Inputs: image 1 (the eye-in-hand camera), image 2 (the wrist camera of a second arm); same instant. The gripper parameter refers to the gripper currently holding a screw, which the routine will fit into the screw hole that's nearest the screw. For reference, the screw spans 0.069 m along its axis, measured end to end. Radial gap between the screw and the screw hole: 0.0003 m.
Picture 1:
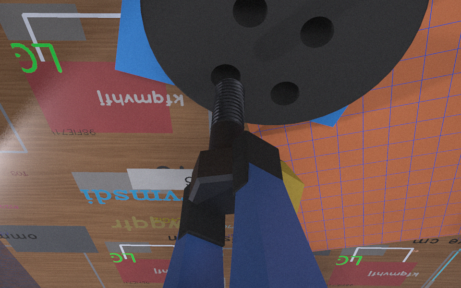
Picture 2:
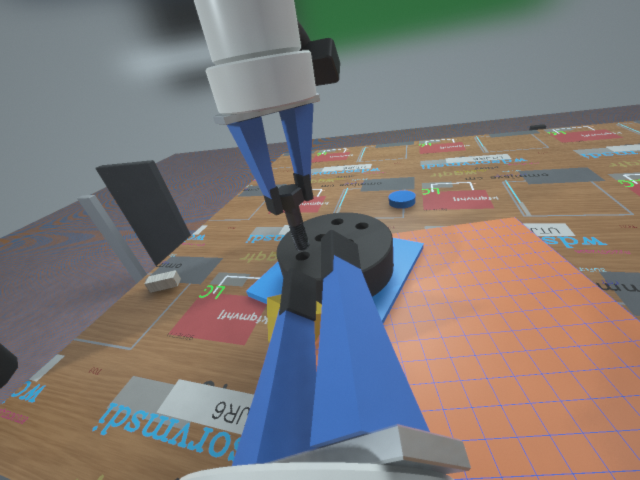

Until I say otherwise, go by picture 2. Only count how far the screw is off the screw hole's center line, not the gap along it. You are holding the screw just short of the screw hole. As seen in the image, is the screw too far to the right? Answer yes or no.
Yes
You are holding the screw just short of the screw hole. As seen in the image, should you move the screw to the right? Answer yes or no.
No
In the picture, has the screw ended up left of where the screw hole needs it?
No
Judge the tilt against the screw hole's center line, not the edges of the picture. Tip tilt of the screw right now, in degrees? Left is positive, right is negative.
-2°
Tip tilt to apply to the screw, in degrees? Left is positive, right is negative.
+2°
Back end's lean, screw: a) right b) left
b
